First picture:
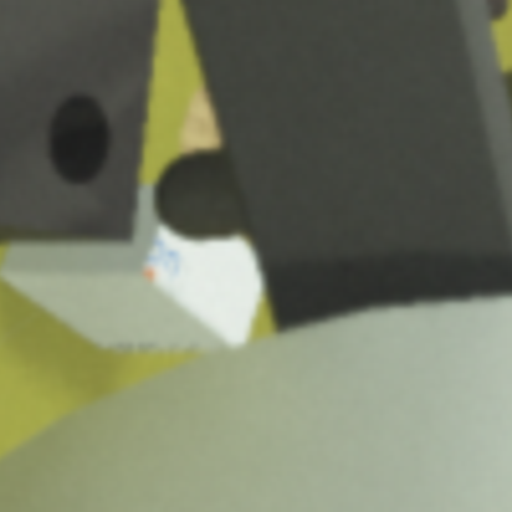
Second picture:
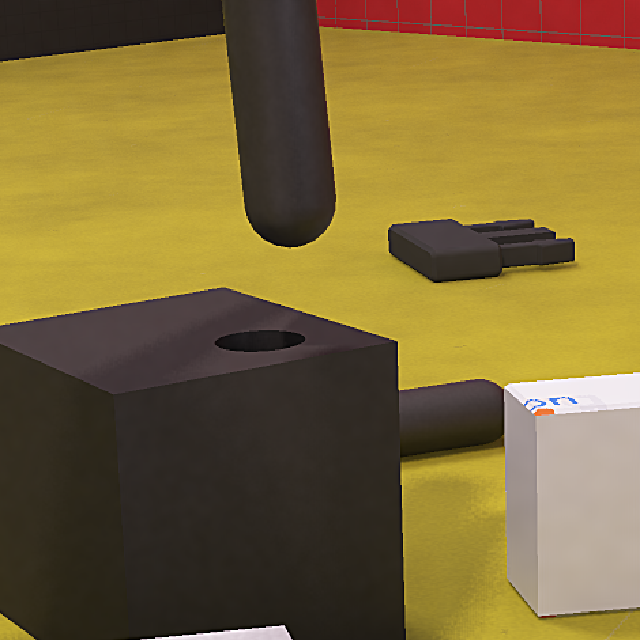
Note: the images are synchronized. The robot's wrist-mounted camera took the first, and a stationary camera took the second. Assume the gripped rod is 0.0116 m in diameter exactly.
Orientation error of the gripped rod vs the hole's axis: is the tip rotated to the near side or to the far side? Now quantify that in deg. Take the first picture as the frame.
far side, 1.4 degrees
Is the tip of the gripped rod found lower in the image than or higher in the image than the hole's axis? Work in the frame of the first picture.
lower
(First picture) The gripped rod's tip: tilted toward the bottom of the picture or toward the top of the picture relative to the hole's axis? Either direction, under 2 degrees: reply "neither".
down
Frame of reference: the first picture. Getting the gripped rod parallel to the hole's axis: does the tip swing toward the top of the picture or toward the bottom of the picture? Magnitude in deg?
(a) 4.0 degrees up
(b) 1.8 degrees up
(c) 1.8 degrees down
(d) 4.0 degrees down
a
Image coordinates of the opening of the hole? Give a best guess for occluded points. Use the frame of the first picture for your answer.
[79, 139]
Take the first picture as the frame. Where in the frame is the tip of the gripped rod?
[164, 199]
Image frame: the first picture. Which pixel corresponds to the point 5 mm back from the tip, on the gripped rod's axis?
[196, 195]
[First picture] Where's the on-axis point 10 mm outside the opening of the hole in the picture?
[141, 136]
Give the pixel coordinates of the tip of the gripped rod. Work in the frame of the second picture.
[294, 245]
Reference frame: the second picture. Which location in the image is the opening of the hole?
[259, 340]
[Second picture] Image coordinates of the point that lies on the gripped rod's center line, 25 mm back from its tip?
[274, 49]
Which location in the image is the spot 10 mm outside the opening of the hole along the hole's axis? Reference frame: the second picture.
[256, 266]
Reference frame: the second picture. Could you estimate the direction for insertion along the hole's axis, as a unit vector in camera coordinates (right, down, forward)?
[0.08, 0.96, 0.26]
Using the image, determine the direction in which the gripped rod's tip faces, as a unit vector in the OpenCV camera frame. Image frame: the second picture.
[0.14, 0.97, 0.21]
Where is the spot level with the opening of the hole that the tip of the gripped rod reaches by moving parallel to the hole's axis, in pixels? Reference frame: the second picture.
[299, 350]
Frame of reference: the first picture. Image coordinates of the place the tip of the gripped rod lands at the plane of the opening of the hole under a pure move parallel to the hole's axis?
[77, 202]
